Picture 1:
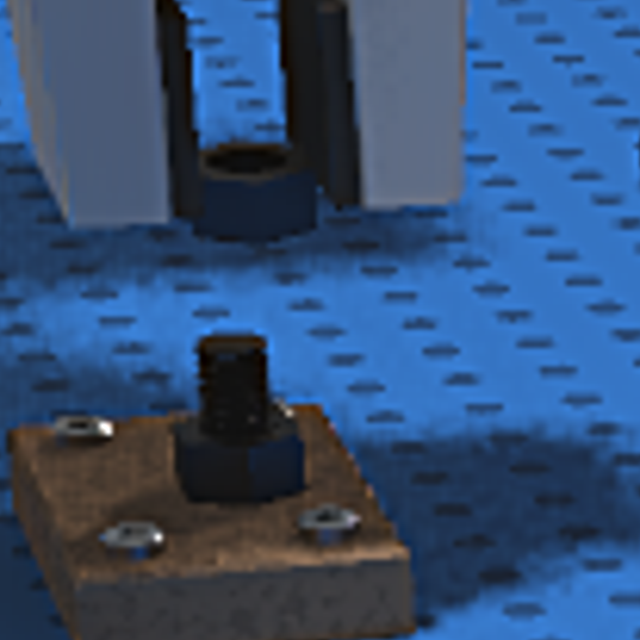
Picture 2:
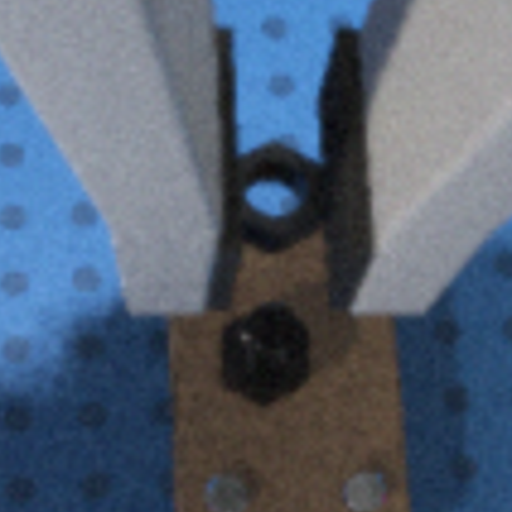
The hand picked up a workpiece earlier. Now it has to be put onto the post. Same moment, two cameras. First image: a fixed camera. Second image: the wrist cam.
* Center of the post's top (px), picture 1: (230, 341)
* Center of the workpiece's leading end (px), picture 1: (250, 224)
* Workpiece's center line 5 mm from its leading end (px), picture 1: (246, 162)
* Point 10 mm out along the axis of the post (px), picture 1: (221, 219)
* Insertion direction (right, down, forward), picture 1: [-0.02, 0.89, 0.45]
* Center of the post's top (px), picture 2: (273, 326)
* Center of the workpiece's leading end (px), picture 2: (270, 209)
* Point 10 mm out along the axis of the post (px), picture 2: (283, 291)
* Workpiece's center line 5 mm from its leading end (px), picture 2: (275, 187)
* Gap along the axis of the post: 12 mm
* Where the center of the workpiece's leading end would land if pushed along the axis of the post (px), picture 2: (259, 255)
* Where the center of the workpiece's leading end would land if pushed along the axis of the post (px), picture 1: (261, 371)

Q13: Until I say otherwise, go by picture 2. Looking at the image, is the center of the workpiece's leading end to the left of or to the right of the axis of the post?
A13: Left

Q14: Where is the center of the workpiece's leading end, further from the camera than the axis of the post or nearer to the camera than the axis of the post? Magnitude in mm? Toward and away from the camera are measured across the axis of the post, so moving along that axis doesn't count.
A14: Further, 8 mm

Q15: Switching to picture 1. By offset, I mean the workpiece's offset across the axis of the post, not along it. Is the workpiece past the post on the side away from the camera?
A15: No

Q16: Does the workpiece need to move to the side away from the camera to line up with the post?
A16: Yes
